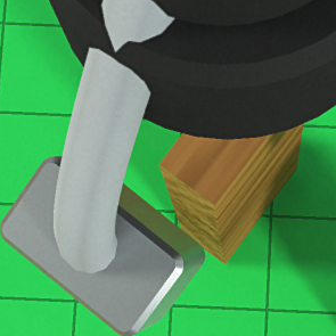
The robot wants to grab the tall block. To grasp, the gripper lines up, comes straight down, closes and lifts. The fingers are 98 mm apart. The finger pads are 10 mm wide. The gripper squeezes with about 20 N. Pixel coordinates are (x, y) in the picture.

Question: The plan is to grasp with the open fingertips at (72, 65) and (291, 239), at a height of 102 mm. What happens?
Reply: It's held firmly, and lifts cleanly.
